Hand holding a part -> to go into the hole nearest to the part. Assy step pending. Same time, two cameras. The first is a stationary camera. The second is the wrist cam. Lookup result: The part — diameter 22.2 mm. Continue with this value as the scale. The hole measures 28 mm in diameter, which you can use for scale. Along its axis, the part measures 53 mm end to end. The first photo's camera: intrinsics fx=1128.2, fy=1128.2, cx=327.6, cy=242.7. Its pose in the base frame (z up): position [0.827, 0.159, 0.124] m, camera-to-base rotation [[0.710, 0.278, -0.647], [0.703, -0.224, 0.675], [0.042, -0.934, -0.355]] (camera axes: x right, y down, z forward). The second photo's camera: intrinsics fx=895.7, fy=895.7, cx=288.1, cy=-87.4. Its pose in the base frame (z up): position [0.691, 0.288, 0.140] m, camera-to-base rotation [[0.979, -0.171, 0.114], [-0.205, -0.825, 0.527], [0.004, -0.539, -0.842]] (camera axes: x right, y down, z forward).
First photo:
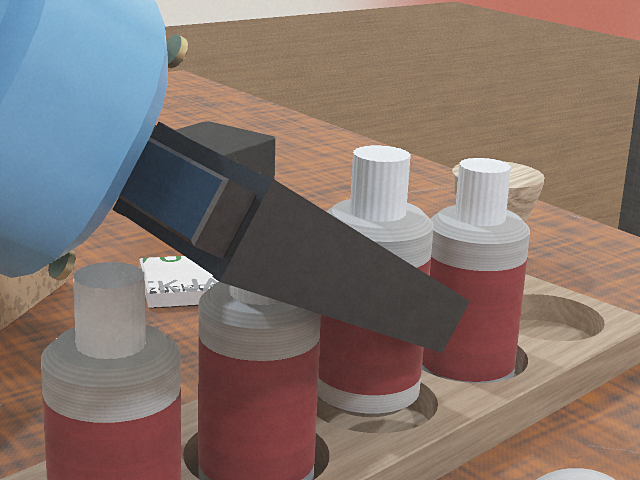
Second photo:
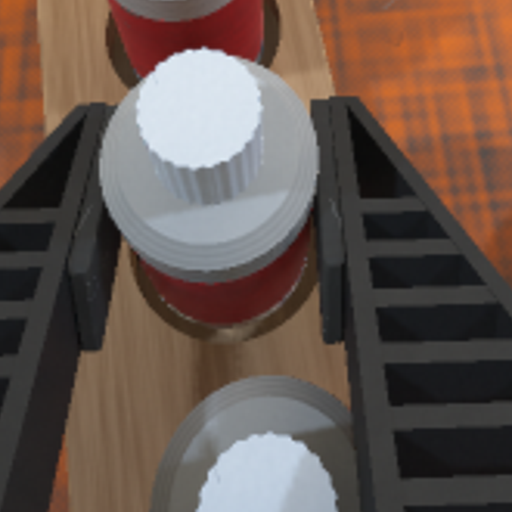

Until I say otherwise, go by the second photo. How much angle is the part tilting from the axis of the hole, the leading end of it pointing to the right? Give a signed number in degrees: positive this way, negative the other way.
0
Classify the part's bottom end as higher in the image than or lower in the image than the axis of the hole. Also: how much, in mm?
1.6 mm lower
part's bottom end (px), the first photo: (365, 395)
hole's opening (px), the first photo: (371, 399)
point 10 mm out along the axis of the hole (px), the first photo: (374, 356)
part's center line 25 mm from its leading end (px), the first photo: (373, 285)
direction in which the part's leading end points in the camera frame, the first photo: [-0.05, 0.93, 0.36]
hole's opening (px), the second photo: (228, 233)
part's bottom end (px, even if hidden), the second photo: (227, 243)
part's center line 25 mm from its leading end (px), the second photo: (217, 193)
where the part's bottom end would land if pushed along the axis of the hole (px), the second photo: (228, 245)
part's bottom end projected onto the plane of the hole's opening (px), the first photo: (365, 401)
